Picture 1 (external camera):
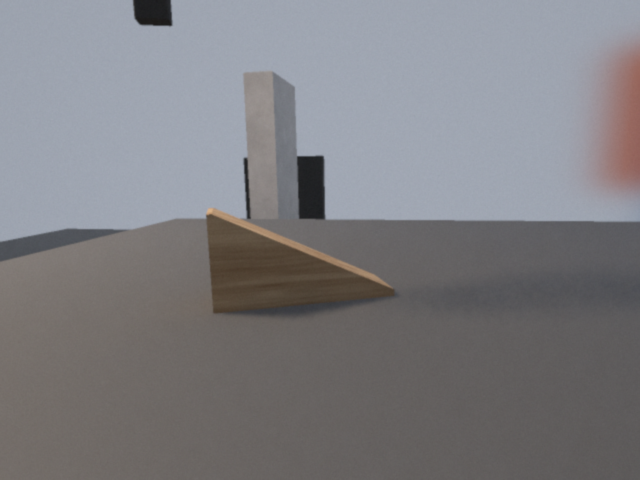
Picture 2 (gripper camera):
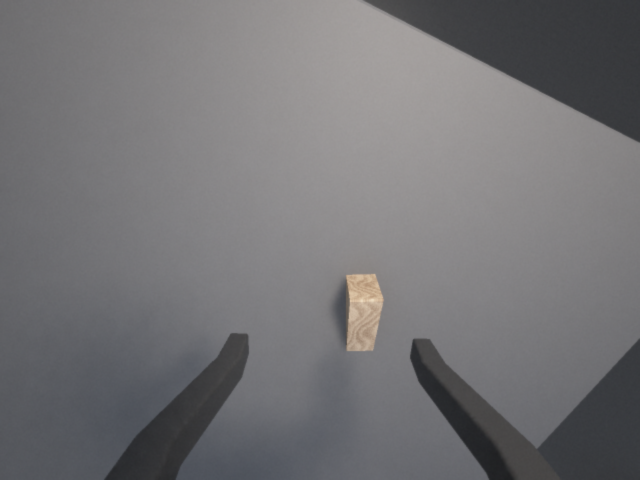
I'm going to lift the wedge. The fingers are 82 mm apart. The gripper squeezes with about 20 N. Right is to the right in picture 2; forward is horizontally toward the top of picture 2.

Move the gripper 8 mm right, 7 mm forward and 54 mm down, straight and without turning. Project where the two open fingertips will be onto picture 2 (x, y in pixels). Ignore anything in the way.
(276, 279) and (403, 283)

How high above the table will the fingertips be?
60 mm

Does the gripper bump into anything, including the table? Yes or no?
No

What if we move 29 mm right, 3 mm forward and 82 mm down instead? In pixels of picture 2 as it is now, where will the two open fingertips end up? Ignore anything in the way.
(309, 267) and (422, 270)

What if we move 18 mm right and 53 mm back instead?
(288, 421) and (434, 425)

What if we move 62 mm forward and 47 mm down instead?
(256, 201) and (401, 206)

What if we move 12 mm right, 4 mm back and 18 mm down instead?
(277, 329) and (424, 333)

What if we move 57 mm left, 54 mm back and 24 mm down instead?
(171, 390) and (302, 393)

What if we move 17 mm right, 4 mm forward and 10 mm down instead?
(284, 326) and (439, 331)

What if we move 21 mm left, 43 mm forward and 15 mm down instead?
(205, 253) and (369, 258)

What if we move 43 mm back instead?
(254, 407) and (403, 411)
